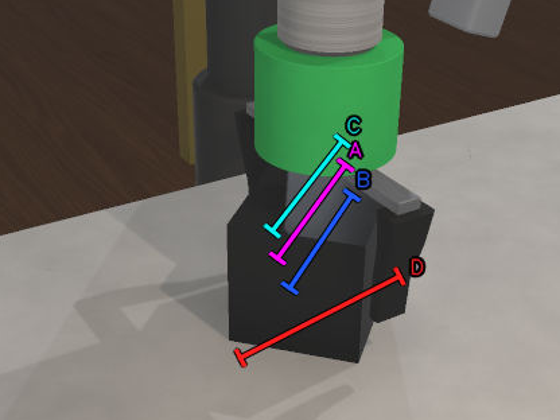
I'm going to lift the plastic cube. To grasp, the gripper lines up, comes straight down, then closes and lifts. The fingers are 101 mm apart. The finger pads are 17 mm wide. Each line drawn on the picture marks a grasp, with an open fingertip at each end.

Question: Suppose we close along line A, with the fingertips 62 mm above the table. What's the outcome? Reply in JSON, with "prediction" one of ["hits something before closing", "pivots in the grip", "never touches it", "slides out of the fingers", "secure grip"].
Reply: {"prediction": "secure grip"}
